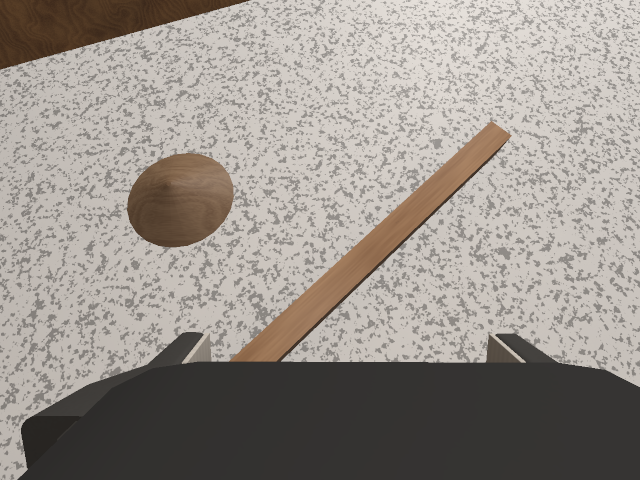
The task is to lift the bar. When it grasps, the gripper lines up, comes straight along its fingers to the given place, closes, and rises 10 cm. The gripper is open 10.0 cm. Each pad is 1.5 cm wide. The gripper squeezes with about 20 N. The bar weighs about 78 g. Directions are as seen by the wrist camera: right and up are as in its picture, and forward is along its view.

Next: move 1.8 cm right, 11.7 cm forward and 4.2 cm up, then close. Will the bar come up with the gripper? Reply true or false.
true

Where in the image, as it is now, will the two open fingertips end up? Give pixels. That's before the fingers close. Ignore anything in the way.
(290, 238) and (428, 238)

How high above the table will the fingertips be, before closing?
0.8 cm
